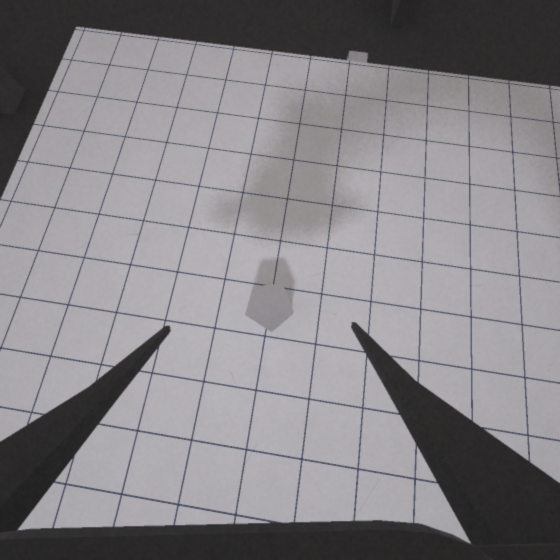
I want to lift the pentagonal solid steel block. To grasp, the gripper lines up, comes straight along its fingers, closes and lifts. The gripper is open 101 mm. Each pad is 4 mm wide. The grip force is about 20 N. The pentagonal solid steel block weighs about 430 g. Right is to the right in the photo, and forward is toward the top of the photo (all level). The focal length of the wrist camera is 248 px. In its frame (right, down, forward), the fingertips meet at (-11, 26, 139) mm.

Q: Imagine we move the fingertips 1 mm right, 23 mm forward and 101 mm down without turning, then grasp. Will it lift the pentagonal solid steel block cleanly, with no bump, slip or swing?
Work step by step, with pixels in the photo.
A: Open fingertips: (218, 306) and (321, 304)
Their height above the table: 24 mm
Way in: clear.
The fingers overlap it by 25 mm from their tips.
Width at the pads: 43 mm
Once gripped, the pads press on it head-on.
Weight: about 430 g
Center of mass: (269, 307)
The pads can hold that.
Answer: Yes

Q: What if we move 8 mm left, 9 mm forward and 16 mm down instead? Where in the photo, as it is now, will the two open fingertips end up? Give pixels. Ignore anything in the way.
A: (169, 314) and (330, 311)

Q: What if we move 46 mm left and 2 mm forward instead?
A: (88, 323) and (269, 320)
